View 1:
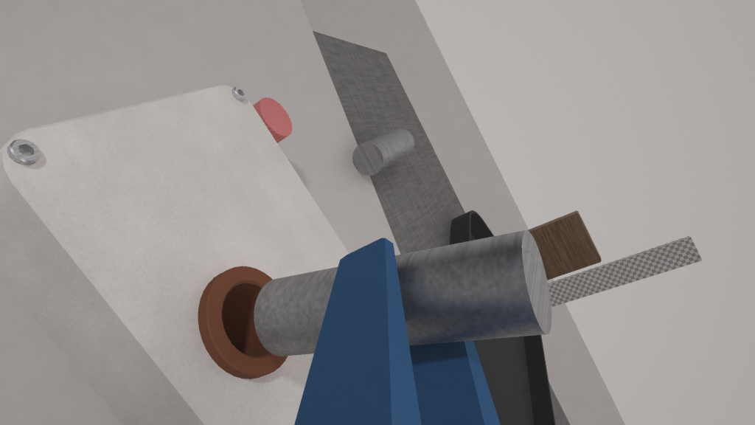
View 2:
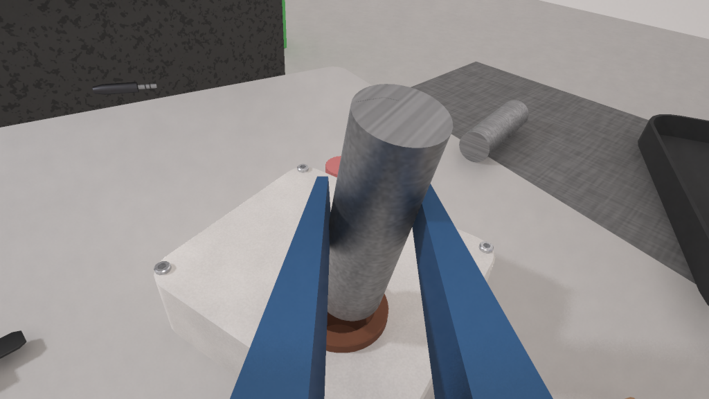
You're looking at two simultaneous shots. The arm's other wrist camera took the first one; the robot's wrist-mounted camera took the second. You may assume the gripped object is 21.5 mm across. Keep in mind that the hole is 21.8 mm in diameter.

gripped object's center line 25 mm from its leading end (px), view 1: (355, 306)

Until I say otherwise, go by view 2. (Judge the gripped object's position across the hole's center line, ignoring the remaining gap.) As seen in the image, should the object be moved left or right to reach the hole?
Left
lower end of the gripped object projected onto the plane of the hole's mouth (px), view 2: (348, 308)
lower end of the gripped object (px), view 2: (349, 290)
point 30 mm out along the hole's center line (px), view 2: (346, 240)

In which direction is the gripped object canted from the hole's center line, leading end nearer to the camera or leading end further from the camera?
further

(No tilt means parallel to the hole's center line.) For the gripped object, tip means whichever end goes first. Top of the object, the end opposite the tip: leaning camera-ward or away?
Camera-ward
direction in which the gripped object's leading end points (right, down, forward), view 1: [-0.85, 0.22, 0.48]
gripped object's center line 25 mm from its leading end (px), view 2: (363, 244)
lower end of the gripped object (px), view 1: (282, 316)

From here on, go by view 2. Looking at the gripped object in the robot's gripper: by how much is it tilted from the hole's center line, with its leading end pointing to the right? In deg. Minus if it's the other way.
-6

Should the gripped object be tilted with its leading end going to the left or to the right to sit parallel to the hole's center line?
right

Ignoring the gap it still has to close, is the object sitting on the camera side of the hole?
Yes
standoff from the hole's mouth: 9.3 mm
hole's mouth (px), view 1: (254, 318)
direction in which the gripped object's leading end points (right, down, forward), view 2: [-0.16, 0.67, 0.72]
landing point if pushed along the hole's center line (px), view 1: (259, 325)
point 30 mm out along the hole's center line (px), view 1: (332, 284)
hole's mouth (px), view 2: (341, 304)
